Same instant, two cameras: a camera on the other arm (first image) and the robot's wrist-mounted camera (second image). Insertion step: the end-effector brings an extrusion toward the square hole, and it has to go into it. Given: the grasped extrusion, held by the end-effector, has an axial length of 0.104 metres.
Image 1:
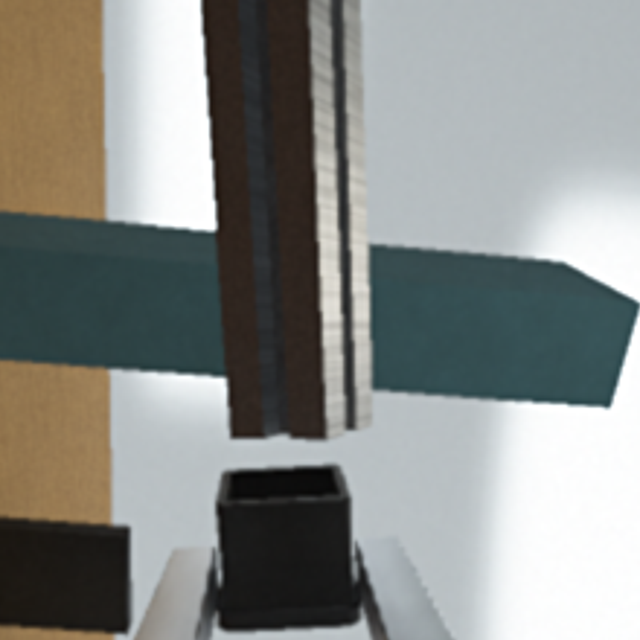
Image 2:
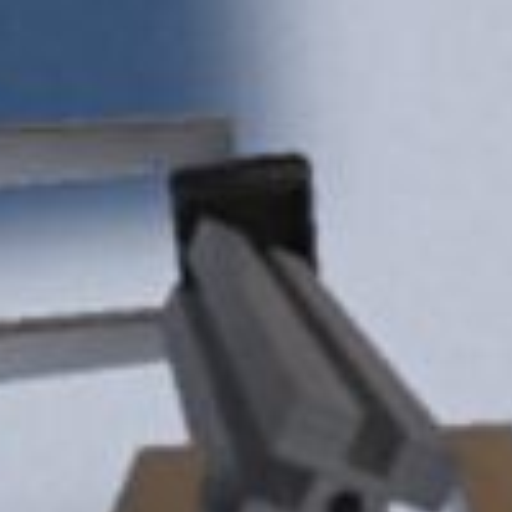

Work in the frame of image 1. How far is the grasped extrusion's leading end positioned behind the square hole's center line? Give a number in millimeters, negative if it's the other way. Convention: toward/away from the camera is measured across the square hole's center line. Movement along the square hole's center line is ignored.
-4

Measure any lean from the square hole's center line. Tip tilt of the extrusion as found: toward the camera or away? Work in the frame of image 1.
As found, the tip is tilted 6° toward the camera.

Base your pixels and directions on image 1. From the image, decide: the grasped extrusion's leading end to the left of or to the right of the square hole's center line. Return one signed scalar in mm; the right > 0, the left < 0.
4

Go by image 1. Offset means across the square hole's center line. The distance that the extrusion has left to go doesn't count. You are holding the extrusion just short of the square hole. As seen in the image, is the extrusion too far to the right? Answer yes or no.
Yes

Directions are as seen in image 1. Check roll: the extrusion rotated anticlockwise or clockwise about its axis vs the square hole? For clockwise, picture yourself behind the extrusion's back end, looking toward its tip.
clockwise

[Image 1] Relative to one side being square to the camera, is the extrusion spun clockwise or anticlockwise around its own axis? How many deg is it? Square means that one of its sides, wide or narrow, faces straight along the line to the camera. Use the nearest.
clockwise, 28°

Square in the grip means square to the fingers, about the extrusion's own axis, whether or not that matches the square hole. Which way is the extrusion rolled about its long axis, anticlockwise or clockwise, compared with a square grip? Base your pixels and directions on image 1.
clockwise

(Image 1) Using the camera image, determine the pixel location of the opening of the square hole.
[282, 482]

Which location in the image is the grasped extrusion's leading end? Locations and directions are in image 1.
[302, 432]

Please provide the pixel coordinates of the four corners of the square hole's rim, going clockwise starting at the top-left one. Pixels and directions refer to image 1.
[230, 471], [332, 466], [341, 495], [225, 501]

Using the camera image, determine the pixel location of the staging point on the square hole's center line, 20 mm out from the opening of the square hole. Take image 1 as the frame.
[277, 381]

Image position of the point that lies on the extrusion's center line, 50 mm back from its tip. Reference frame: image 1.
[289, 145]

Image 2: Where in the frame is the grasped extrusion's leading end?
[231, 290]

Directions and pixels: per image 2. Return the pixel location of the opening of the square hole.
[248, 252]

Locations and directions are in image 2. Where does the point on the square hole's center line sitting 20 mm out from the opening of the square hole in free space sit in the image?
[252, 276]

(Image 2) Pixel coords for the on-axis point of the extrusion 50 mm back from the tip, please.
[272, 368]

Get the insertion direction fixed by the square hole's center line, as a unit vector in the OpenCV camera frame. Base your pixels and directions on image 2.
[-0.06, -0.28, 0.96]

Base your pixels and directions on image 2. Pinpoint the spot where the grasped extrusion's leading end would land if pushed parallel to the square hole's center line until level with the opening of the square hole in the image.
[230, 277]

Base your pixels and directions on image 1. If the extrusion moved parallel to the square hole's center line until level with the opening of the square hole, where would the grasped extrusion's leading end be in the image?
[305, 487]

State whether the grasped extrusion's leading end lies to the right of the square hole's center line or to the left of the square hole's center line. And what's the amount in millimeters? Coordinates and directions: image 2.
left, 3 mm

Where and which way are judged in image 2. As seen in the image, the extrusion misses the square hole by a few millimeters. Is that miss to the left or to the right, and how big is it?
To the left, 3 mm
